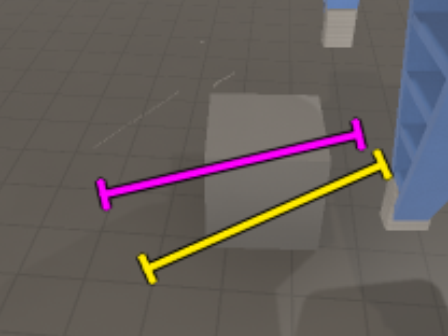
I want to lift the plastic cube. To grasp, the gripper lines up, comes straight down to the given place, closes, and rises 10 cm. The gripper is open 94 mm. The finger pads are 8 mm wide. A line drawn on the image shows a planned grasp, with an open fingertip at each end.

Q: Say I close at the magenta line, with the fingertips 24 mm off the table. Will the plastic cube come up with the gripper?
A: Yes.
